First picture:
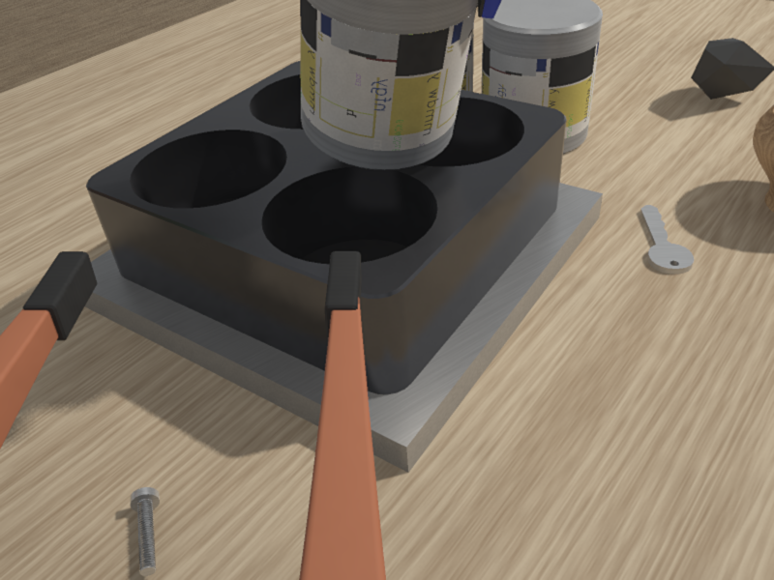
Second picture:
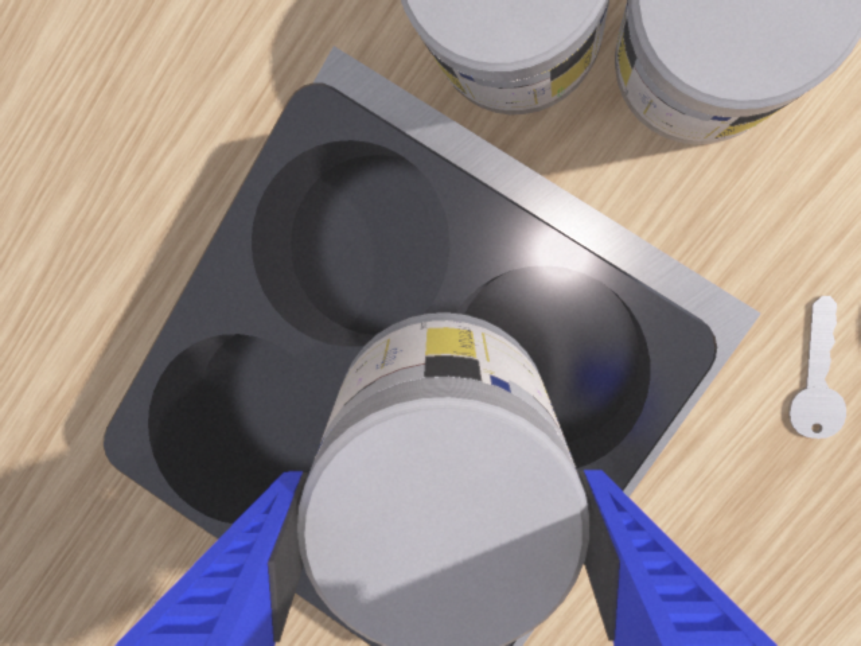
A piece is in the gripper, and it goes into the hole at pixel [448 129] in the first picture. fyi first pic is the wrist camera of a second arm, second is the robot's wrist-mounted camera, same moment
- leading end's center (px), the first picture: (377, 123)
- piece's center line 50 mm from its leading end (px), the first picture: (387, 12)
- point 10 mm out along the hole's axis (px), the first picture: (448, 108)
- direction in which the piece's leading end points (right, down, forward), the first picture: [-0.09, 0.64, 0.76]
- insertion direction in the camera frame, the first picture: [0.07, 0.77, 0.64]
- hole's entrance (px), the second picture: (542, 370)
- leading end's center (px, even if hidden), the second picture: (442, 410)
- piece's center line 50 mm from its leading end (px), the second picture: (443, 486)
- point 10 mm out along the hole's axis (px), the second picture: (541, 376)
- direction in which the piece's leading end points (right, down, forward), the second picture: [0.00, -0.27, 0.96]
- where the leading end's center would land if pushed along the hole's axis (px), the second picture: (447, 404)
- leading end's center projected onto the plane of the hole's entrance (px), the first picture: (379, 144)

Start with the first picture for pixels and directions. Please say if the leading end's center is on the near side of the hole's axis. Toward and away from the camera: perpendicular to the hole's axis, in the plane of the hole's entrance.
yes

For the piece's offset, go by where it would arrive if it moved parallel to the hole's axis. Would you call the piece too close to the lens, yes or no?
Yes

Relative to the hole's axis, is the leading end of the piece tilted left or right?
left

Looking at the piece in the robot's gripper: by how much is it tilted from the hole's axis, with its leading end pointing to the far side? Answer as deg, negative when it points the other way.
10.1

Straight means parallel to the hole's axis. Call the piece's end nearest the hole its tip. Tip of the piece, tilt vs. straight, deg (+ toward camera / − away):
-10.1°
